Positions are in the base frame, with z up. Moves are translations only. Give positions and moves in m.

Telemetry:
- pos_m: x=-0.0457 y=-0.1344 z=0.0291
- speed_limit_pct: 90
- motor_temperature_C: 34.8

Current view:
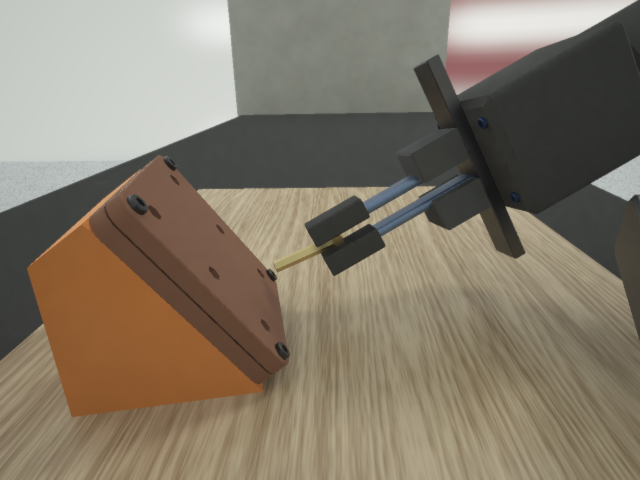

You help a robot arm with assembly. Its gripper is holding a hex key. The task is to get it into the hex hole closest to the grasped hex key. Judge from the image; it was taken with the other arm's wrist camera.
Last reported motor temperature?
34.8 C
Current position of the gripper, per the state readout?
x=-0.0457 y=-0.1344 z=0.0291
